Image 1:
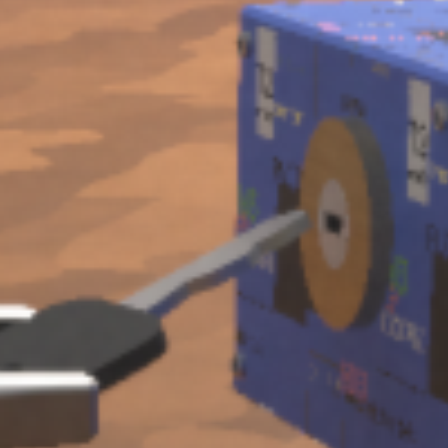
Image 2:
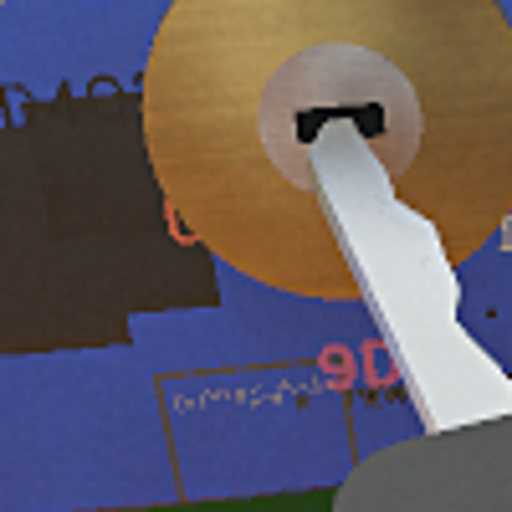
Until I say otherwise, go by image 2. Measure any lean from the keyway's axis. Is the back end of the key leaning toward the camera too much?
No
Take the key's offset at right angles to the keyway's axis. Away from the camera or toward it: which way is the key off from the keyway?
toward
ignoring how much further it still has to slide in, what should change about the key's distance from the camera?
make it farther
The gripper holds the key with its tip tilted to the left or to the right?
The tip is tilted to the left.
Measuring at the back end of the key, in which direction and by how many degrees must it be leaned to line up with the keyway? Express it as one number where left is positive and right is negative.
+21°
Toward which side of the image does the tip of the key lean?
Left
